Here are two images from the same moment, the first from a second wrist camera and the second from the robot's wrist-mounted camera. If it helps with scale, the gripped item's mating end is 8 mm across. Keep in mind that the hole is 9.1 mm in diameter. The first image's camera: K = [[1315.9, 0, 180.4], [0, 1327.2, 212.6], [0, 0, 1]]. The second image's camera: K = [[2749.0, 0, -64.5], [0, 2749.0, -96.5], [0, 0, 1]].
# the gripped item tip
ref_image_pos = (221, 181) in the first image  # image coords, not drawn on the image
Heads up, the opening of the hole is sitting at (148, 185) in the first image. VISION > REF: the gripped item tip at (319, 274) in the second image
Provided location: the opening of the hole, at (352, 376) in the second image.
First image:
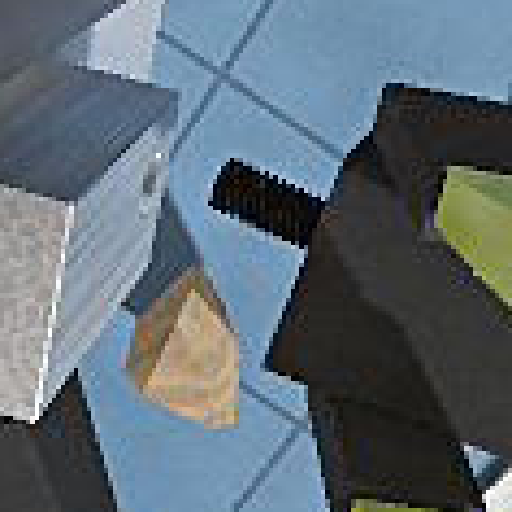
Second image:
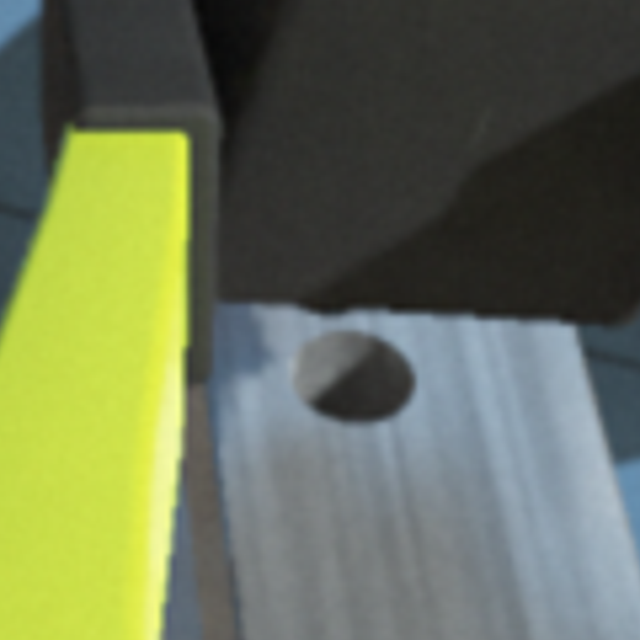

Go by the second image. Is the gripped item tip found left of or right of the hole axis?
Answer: left

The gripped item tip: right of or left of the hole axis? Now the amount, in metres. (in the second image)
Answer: 0.0031 m left

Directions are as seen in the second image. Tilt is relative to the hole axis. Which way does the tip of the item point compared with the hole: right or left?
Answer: Left

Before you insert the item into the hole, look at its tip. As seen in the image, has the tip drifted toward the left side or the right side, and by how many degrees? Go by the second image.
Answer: The left side, 9 degrees

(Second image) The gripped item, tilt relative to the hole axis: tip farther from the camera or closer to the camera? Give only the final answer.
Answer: farther

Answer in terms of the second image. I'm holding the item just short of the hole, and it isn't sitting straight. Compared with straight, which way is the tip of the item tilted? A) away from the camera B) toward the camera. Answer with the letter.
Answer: A
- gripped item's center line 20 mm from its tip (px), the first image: (354, 243)
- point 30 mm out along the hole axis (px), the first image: (359, 243)
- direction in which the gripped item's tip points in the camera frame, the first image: [-0.88, -0.41, 0.22]
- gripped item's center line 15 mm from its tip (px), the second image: (369, 137)
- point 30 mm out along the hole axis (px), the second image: (391, 64)
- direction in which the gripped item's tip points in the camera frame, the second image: [-0.12, 0.70, 0.70]
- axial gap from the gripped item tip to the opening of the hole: 0.0097 m
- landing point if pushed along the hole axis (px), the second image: (309, 368)
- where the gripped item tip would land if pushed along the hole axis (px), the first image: (154, 163)

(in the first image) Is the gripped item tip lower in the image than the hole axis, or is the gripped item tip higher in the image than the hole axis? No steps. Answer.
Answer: higher

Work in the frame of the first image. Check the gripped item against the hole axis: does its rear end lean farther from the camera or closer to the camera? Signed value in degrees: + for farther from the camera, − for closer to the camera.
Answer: -4
